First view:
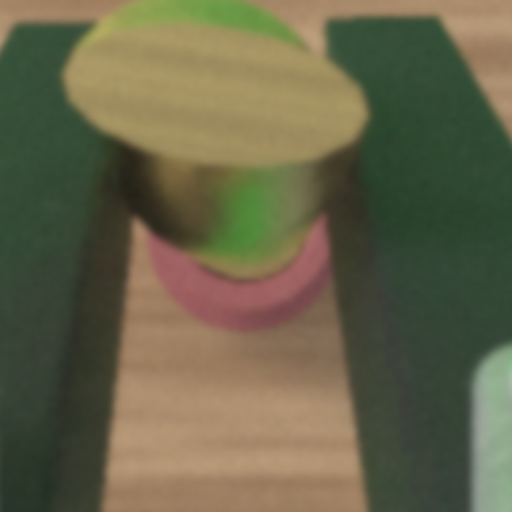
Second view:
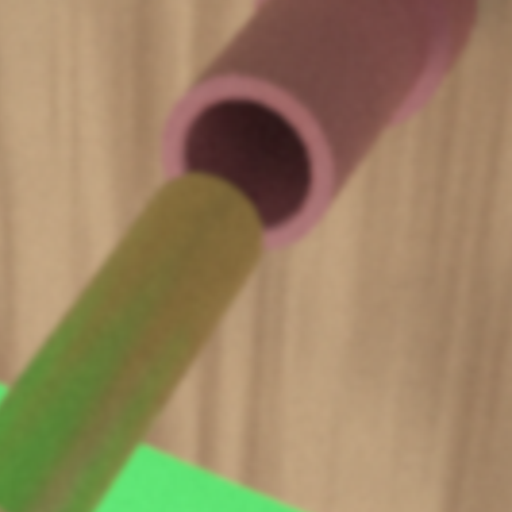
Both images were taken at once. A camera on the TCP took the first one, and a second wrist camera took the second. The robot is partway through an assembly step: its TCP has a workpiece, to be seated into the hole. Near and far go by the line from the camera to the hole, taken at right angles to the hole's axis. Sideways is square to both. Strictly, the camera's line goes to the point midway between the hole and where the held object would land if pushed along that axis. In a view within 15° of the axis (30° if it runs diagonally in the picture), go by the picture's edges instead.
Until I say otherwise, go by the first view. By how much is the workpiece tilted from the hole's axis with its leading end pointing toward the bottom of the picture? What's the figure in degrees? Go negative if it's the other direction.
-1.4

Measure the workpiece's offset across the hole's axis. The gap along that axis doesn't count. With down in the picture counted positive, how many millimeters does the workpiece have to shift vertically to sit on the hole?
-1 mm

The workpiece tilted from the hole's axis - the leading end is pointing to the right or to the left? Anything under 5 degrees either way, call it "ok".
ok
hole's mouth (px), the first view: (246, 214)
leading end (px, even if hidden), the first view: (247, 215)
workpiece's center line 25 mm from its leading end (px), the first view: (244, 203)
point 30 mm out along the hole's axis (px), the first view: (248, 190)
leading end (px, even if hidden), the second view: (209, 225)
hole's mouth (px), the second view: (246, 165)
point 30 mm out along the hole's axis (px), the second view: (120, 325)
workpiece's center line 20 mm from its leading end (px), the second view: (127, 342)
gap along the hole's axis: 12 mm
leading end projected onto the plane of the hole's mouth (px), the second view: (254, 167)
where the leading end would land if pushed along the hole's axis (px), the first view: (246, 223)
